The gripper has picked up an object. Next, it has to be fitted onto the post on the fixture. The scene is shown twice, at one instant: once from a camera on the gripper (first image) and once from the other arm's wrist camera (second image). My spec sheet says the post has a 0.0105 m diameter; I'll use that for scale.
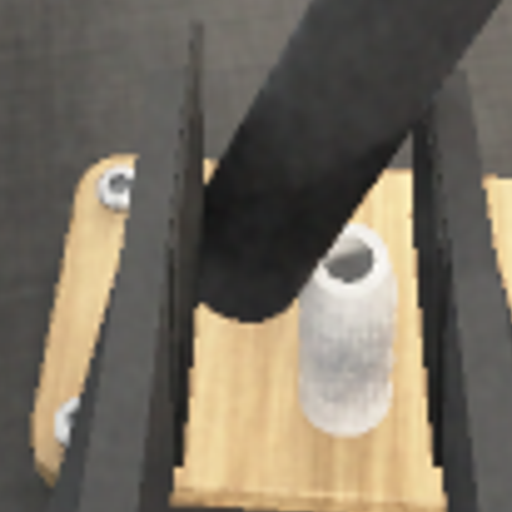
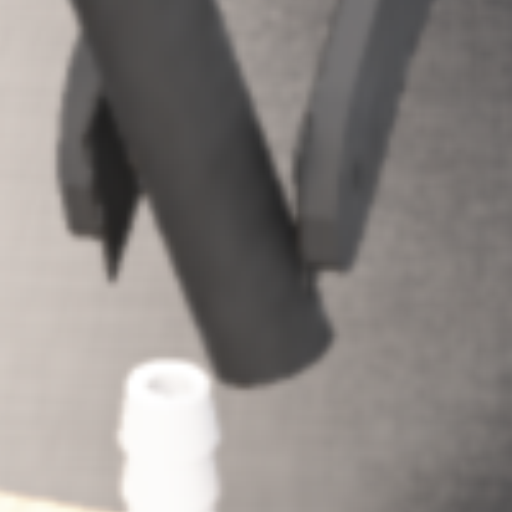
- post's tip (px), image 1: (348, 259)
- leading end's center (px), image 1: (239, 260)
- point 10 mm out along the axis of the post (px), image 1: (349, 203)
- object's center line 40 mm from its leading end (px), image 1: (389, 22)
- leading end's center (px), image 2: (274, 354)
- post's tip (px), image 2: (168, 384)
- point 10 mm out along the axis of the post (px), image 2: (166, 300)
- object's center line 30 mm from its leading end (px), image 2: (175, 85)
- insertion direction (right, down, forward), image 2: [-0.03, 0.72, 0.69]
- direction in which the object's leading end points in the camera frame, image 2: [0.30, 0.74, 0.60]
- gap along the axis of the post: 4 mm
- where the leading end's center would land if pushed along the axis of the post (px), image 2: (274, 386)
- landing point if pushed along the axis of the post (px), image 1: (240, 280)

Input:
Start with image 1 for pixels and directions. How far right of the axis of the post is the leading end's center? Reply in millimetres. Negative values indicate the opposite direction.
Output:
-11

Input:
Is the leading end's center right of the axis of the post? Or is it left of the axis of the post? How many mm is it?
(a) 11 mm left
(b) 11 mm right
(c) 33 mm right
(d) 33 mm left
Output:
a

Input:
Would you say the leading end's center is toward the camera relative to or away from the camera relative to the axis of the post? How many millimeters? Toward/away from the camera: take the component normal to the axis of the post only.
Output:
toward, 2 mm

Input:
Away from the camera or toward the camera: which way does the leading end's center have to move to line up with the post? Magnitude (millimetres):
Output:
away, 2 mm

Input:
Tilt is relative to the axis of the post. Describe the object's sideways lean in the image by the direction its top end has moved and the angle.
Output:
Right, 20°

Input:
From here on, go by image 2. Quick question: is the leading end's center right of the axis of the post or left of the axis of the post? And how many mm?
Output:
right, 11 mm
